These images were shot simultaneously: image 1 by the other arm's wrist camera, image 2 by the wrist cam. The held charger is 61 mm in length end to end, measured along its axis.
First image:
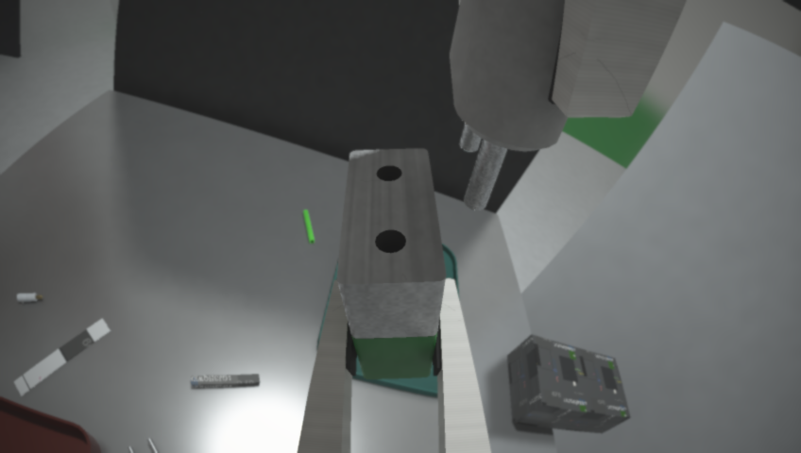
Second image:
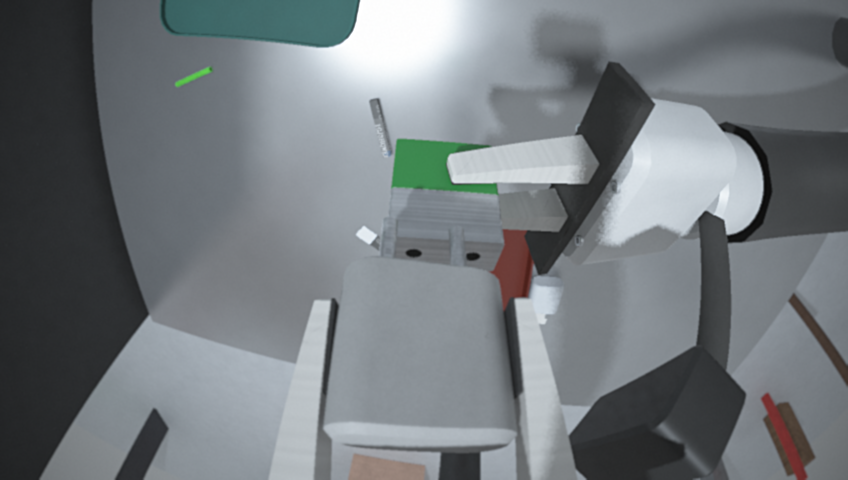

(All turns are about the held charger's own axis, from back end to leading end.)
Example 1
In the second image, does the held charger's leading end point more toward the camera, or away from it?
Away
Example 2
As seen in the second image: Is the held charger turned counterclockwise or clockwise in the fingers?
Clockwise
